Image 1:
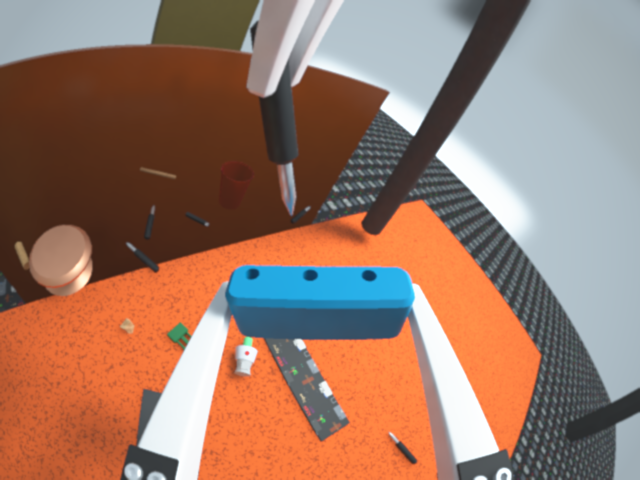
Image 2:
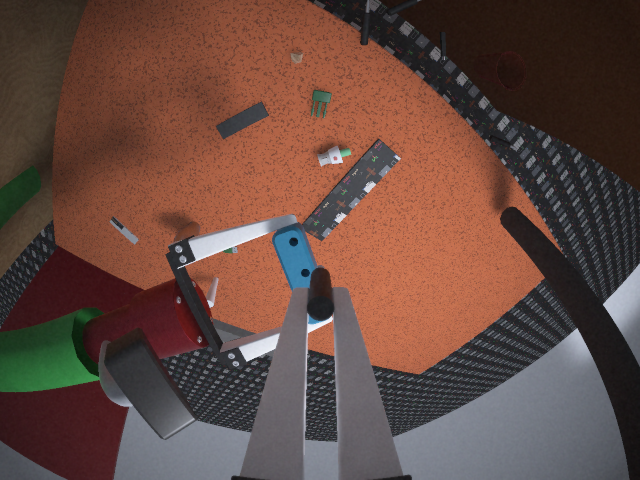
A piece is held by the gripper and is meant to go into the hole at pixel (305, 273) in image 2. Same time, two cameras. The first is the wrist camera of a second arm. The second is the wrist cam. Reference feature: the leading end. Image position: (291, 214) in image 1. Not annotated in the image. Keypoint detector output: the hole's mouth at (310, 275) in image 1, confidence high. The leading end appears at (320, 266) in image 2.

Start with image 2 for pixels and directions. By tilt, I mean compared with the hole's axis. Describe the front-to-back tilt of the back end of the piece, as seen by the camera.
Leaning toward the camera

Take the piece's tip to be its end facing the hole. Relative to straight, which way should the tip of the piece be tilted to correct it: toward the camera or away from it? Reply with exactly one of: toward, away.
toward

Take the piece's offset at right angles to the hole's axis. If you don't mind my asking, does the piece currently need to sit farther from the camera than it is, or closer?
farther

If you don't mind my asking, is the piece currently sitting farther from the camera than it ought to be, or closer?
closer

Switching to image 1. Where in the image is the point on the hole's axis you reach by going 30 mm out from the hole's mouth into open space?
(308, 210)

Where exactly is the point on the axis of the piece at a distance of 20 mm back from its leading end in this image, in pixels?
(284, 166)

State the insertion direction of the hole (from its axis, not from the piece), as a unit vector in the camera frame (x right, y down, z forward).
[-0.01, 0.74, 0.67]

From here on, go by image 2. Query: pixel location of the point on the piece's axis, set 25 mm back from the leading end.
(320, 277)

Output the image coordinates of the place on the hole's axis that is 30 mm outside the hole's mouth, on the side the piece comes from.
(303, 289)

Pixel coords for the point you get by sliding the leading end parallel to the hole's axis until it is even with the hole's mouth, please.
(319, 257)

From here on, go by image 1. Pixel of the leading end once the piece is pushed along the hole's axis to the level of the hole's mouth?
(294, 252)
